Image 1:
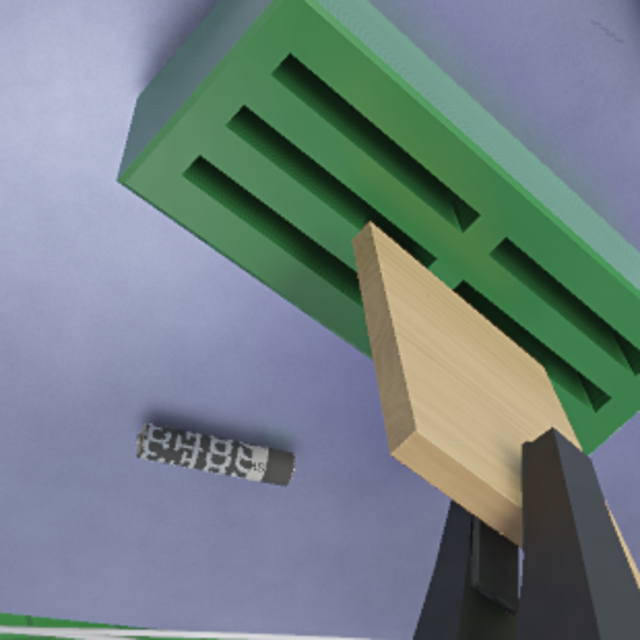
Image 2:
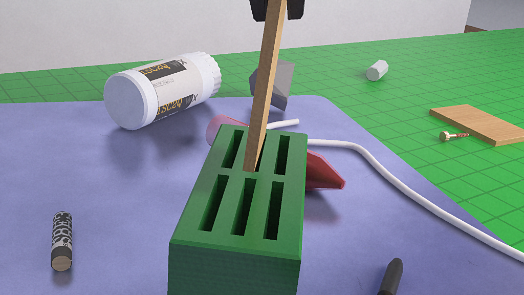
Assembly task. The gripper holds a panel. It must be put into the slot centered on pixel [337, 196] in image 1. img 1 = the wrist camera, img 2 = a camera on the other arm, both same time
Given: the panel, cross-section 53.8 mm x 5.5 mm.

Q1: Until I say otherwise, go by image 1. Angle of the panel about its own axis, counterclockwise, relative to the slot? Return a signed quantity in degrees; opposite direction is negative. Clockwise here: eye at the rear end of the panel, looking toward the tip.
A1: -0.9
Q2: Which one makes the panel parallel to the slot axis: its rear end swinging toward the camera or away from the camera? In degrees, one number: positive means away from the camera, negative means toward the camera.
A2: 4.8
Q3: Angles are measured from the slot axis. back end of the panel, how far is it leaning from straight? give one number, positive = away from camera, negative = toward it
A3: -4.8°
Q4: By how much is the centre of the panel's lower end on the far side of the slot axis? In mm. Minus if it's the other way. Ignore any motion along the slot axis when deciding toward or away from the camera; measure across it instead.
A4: 25.6
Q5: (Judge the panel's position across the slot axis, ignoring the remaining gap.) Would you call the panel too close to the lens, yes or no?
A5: No
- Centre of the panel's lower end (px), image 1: (452,306)
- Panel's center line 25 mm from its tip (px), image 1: (470,358)
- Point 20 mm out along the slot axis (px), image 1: (344,237)
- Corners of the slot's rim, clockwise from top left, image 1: (244,104), (437,258), (419,277), (224,125)
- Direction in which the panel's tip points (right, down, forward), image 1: [-0.21, -0.47, 0.86]
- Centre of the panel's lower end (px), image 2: (254,152)
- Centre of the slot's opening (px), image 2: (257,150)
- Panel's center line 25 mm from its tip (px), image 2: (261,105)
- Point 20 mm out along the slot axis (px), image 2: (261,118)
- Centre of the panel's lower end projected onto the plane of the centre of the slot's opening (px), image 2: (252,175)
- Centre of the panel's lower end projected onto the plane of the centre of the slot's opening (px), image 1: (443,277)
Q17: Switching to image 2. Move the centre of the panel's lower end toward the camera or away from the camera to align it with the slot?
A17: Away
